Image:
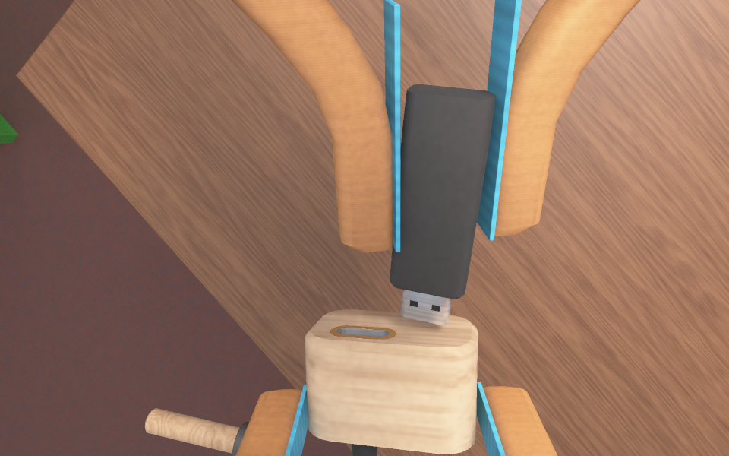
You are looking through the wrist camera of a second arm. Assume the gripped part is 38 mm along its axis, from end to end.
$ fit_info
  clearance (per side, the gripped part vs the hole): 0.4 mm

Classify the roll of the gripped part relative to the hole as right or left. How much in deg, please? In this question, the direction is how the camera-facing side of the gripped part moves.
left, 3°

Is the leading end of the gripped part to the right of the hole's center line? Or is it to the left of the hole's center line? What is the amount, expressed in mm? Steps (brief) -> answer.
Leading end at (424, 318), hole at (362, 332)
Gap along the axis ≈ 2.3 mm
Pushed straight in, it lands at (423, 331)
Its miss has a component of 61.1 px right
Scale that way ≈ 5.88 px/mm
Offset = 61.1 / 5.88 = 10.4 mm
So: right, 10.4 mm

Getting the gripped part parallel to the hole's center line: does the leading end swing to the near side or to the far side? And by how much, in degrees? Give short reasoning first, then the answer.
If it were straight, the gripped part would be seen about 71° from end-on
It's seen about 55° from end-on
Its tail end leans 71 - 55 = 16° to the near side, so its leading end points to the far side
So: near side, 16°

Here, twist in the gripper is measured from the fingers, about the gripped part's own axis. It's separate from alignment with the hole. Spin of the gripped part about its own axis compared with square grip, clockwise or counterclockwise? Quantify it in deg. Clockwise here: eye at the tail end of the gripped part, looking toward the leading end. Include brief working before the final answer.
Across its leading end, its midline runs from (400, 313) to (448, 323)
Square in the fingers, that would run from (400, 319) to (447, 317)
So it's rolled about 25° clockwise
So: clockwise, 25°

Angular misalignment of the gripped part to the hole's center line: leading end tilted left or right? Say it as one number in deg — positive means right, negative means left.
-5

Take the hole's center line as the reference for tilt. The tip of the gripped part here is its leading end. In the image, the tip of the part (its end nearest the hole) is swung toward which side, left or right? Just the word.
left

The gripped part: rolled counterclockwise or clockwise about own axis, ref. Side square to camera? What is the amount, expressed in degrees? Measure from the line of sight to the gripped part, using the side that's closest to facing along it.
clockwise, 6°

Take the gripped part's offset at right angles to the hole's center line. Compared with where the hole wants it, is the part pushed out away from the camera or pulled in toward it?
Pushed out

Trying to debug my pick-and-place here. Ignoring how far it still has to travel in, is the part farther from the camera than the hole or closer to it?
Farther
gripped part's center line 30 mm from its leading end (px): (445, 146)
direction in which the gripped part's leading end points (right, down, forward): [-0.05, 0.90, 0.43]
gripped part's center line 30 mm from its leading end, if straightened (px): (424, 138)
